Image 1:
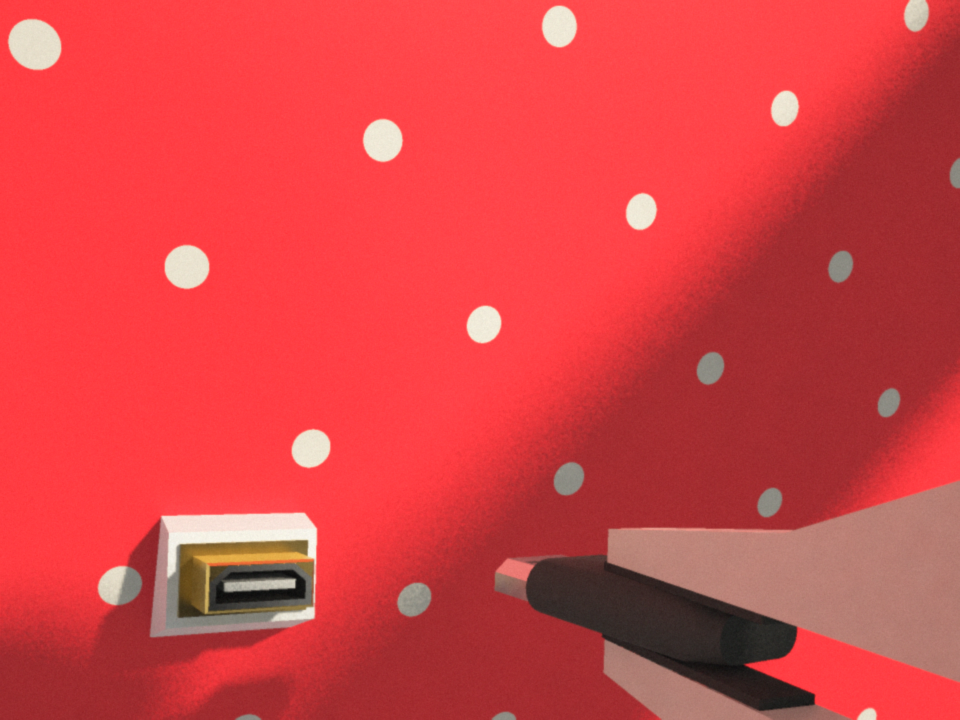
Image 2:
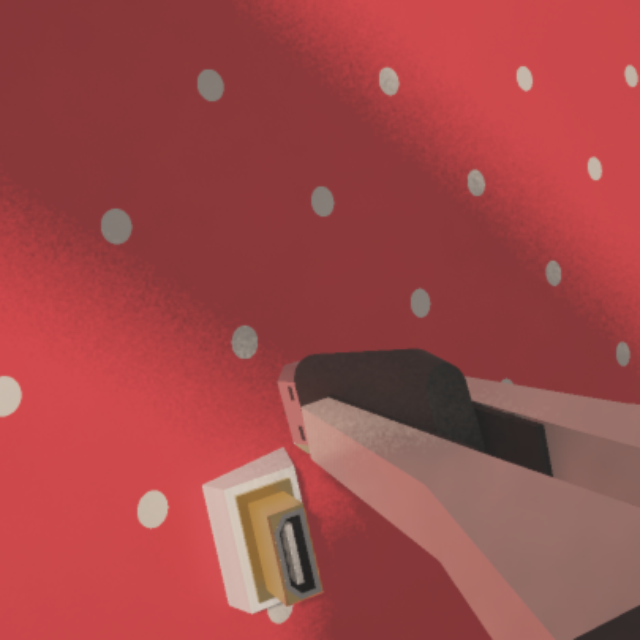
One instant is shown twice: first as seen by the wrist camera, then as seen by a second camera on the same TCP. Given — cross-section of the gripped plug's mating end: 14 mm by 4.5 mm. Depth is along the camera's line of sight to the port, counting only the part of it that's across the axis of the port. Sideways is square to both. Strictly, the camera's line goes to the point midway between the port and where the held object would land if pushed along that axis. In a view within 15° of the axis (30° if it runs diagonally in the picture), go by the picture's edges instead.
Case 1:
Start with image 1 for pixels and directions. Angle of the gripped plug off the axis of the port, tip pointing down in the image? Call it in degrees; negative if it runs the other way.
-1

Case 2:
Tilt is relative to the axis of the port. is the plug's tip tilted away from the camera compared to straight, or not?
no

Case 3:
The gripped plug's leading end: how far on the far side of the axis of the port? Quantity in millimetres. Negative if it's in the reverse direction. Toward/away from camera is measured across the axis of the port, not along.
+30.1
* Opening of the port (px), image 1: (261, 586)
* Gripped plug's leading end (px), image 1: (533, 571)
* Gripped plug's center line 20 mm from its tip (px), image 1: (623, 597)
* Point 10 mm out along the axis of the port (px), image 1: (280, 595)
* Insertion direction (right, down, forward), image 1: [-0.46, 0.06, 0.89]
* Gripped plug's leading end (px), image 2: (297, 408)
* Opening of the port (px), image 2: (296, 555)
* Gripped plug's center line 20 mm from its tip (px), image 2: (359, 412)
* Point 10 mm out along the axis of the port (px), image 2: (319, 572)
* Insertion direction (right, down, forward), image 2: [-0.34, 0.06, 0.94]
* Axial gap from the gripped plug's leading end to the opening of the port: 26.5 mm
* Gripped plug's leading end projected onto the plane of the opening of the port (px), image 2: (237, 385)
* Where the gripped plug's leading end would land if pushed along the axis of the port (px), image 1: (455, 552)

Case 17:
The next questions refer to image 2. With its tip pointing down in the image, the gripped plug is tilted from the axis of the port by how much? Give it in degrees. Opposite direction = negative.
+7

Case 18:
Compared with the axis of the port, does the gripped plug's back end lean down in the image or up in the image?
Up
